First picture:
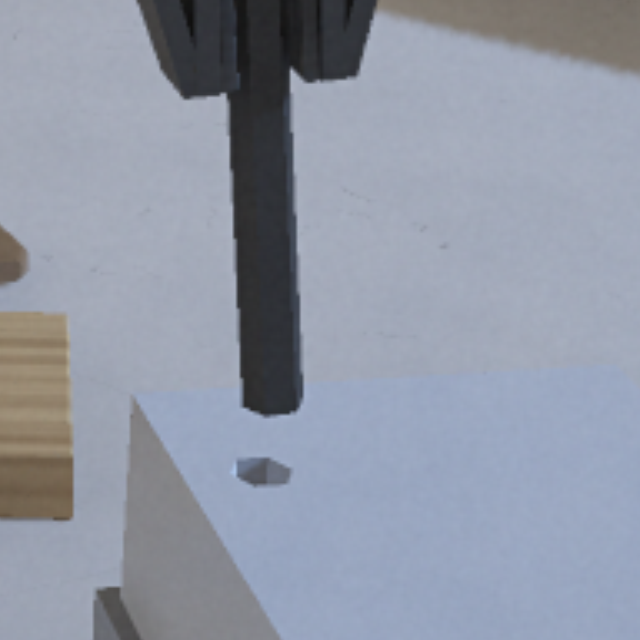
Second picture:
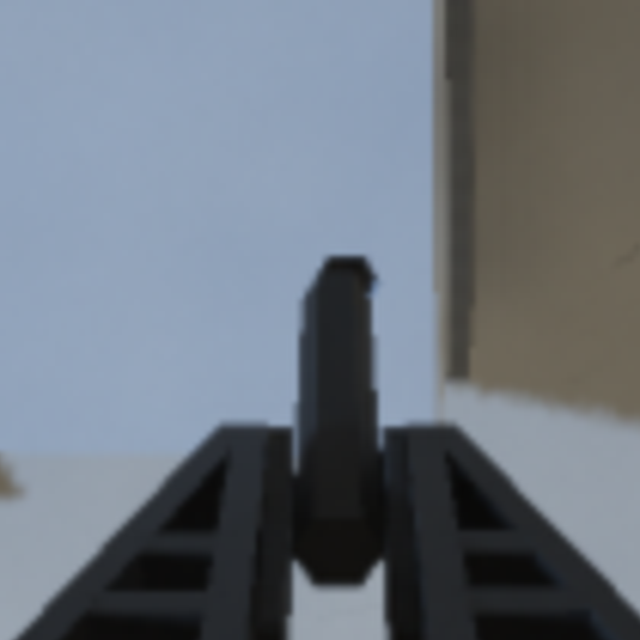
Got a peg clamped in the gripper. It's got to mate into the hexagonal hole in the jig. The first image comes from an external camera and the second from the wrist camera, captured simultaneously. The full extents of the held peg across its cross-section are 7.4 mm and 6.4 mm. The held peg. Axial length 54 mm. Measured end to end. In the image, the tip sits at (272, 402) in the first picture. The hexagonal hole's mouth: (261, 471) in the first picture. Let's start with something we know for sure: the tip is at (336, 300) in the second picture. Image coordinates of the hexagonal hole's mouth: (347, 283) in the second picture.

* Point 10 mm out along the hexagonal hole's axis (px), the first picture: (267, 393)
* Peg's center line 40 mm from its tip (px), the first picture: (258, 77)
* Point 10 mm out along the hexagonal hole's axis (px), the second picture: (337, 316)
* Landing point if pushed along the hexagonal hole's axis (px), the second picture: (345, 268)
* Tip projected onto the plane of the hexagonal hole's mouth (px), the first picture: (267, 478)

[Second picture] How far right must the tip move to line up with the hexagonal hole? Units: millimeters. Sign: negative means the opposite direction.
1

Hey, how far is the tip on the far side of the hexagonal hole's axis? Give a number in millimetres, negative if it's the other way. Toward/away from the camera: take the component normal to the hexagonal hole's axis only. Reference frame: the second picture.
-2

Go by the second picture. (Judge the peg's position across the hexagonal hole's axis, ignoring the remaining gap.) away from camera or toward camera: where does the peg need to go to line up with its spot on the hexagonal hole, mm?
away from camera, 2 mm
